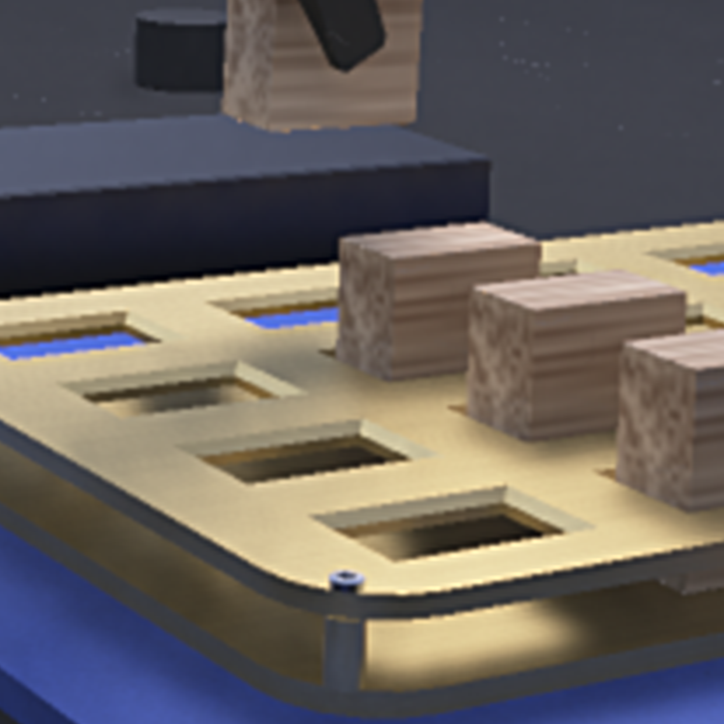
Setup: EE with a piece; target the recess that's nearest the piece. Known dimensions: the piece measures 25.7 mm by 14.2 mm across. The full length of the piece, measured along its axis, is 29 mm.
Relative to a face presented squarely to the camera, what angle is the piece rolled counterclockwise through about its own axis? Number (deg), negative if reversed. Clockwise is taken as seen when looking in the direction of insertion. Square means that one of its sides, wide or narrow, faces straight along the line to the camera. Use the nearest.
32

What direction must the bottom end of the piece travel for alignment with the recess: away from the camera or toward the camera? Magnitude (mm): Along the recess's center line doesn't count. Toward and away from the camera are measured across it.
Unclear from this view: probably between 4.0 mm away and 14.0 mm away. A closer look or another angle would help.
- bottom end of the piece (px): [318, 118]
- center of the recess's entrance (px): [316, 305]
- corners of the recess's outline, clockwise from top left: [217, 303], [359, 286], [415, 308], [269, 325]
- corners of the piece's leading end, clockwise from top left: [222, 113], [364, 105], [415, 123], [269, 131]
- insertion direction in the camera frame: [-0.02, 0.99, 0.12]
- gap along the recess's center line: 30.8 mm
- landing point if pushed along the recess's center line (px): [312, 315]
